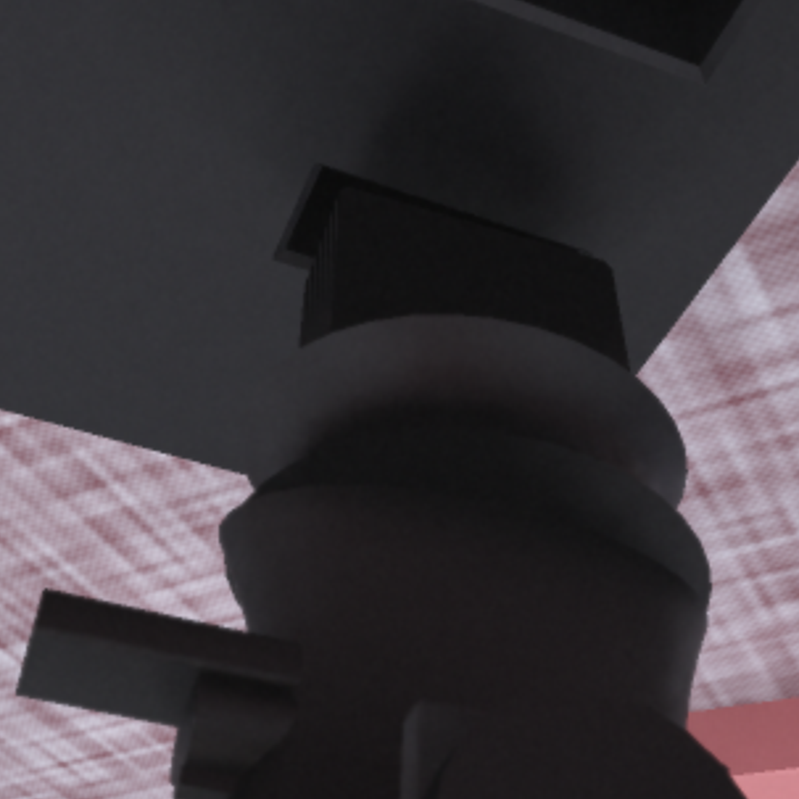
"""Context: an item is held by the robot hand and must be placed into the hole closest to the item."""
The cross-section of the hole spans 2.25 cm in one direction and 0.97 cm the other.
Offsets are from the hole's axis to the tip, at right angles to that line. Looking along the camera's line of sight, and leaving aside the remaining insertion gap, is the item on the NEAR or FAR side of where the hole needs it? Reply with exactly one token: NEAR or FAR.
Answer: NEAR
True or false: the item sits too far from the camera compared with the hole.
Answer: False
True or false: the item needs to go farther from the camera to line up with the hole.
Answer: True
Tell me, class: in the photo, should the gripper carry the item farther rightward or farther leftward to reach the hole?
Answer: It should carry it farther leftward.
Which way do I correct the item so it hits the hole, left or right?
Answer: left
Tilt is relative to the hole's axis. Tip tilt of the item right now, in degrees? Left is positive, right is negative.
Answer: +2°
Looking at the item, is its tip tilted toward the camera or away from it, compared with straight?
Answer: away
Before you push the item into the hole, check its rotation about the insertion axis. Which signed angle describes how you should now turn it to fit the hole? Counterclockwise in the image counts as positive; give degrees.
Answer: -3°
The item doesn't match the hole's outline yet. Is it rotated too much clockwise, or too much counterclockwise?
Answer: It's rotated too much counterclockwise.
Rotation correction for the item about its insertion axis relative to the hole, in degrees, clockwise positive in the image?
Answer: +3
